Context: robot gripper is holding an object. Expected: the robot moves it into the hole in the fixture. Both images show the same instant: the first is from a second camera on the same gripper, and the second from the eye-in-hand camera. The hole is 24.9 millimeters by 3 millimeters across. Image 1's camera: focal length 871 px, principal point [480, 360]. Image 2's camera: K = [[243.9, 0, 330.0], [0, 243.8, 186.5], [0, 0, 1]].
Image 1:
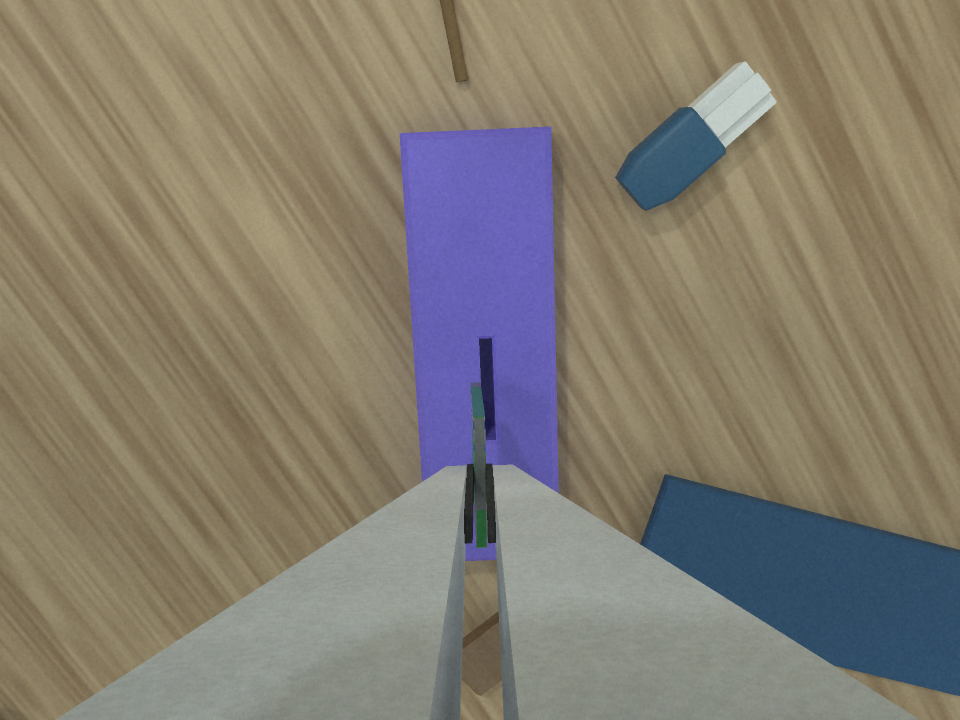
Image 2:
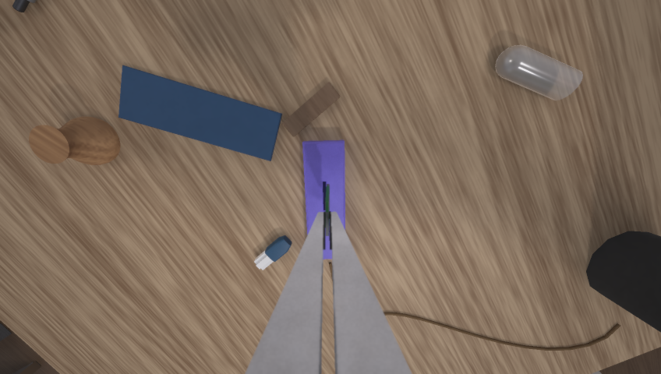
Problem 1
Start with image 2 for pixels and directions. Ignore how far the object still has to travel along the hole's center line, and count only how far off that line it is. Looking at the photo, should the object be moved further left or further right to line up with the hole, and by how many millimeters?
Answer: Further left, 3 mm
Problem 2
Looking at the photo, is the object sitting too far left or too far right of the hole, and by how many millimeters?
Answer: Too far right, 3 mm
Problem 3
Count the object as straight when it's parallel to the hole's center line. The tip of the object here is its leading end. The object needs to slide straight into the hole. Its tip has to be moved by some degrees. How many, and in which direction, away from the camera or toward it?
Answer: 6 degrees, away from the camera.
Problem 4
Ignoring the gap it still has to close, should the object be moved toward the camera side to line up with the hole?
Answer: No
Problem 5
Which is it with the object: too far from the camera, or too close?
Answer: Too close to the camera, 4 mm.
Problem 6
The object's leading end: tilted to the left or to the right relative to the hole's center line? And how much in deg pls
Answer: Right, 1 degree
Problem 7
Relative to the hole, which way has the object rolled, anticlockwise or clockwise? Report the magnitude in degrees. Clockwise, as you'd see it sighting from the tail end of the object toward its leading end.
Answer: Clockwise, 1 degree
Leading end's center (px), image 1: [476, 437]
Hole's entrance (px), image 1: [487, 391]
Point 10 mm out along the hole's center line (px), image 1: [488, 404]
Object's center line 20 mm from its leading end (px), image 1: [478, 464]
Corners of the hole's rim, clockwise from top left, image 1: [478, 339], [492, 338], [496, 440], [483, 441]
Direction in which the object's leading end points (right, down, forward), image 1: [-0.02, -0.16, 0.99]
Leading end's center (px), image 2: [328, 198]
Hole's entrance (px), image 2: [324, 196]
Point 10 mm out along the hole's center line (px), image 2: [324, 200]
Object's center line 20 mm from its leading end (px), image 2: [327, 210]
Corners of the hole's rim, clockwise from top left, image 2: [322, 181], [326, 181], [327, 210], [323, 210]
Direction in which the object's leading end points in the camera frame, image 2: [0.01, -0.35, 0.94]
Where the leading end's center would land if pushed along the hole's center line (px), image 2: [328, 191]
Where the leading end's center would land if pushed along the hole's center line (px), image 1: [476, 408]
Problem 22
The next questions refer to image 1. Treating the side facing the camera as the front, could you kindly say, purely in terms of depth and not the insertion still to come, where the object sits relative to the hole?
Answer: Behind it
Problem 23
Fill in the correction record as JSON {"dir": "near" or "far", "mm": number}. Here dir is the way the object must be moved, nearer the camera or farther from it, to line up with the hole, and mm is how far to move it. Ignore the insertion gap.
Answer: {"dir": "near", "mm": 4}
